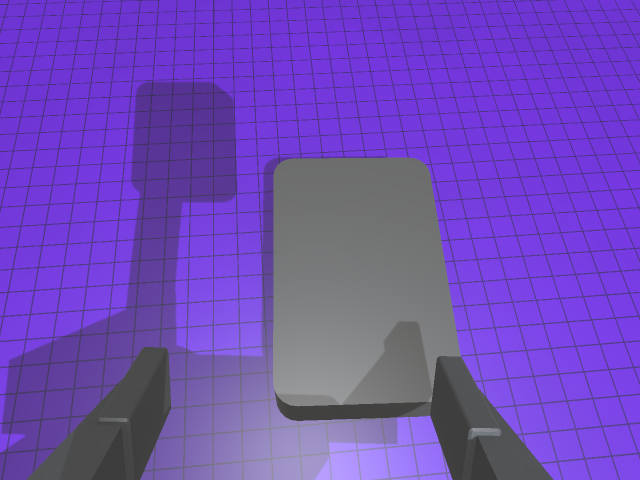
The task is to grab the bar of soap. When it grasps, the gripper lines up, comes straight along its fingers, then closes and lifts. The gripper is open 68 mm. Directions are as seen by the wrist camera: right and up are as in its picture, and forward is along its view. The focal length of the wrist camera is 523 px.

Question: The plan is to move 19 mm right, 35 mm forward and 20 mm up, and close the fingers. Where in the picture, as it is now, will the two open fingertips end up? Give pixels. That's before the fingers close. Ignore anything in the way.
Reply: (260, 289) and (469, 296)

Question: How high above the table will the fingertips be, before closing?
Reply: 23 mm

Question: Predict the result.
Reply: It's held firmly, and lifts cleanly.

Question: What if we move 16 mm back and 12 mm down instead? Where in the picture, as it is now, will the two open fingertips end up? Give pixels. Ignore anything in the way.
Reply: (150, 451) and (447, 459)

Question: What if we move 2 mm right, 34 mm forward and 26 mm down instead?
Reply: (206, 431) and (416, 437)
